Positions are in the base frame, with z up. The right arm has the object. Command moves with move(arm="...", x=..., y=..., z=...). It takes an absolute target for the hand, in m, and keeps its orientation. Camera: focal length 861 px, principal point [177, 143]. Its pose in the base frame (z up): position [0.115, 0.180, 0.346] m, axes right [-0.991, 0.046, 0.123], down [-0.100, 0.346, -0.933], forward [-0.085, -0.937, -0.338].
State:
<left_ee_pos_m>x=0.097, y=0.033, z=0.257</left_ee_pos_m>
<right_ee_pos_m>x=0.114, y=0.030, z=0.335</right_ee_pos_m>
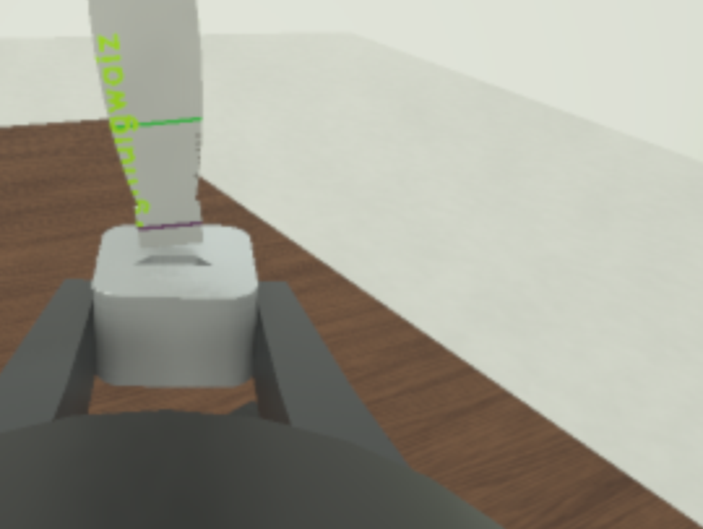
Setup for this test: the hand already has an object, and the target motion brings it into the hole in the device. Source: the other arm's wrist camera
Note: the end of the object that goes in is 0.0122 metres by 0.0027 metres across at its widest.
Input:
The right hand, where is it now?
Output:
x=0.114, y=0.030, z=0.335
